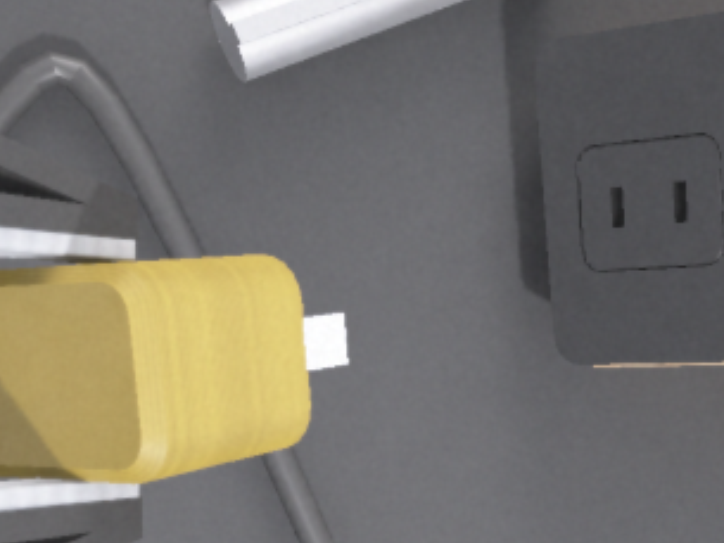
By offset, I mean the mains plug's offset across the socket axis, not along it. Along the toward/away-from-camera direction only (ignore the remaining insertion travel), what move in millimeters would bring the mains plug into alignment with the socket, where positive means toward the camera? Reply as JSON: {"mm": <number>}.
{"mm": 7.0}
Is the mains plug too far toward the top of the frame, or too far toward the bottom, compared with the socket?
Too far toward the bottom
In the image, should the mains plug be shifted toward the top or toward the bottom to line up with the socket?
Toward the top
